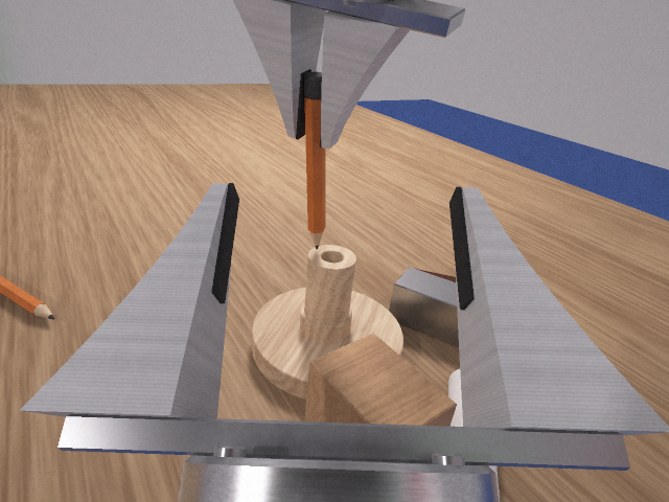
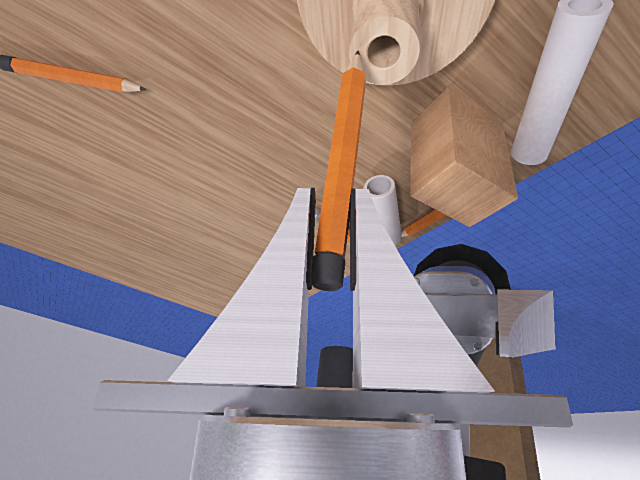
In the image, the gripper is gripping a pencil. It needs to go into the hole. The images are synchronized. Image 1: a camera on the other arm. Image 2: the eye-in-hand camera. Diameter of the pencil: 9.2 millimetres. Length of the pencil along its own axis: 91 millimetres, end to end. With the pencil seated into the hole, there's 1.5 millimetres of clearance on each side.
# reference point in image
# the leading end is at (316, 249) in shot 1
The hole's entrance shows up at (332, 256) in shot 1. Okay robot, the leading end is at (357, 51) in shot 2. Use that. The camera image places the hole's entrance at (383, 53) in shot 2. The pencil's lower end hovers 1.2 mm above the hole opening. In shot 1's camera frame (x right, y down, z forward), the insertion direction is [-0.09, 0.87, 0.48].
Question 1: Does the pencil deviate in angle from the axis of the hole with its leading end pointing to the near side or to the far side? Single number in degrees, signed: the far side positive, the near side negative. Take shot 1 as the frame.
+10

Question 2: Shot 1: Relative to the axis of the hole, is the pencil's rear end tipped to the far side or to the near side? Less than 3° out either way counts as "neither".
Near side
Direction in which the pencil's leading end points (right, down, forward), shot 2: [0.14, -0.91, 0.39]
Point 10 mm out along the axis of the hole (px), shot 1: (334, 239)

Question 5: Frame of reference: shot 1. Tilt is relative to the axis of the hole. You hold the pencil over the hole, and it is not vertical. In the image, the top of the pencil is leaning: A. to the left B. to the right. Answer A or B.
A

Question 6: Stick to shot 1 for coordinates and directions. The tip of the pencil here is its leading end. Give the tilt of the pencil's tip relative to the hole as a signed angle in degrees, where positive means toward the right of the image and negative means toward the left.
+4°
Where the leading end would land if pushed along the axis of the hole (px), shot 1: (316, 251)

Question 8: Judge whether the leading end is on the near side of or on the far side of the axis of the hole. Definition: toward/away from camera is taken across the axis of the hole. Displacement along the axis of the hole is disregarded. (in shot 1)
Far side
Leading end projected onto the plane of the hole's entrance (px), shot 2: (358, 49)
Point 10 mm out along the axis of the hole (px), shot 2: (382, 68)
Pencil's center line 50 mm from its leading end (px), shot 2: (342, 163)
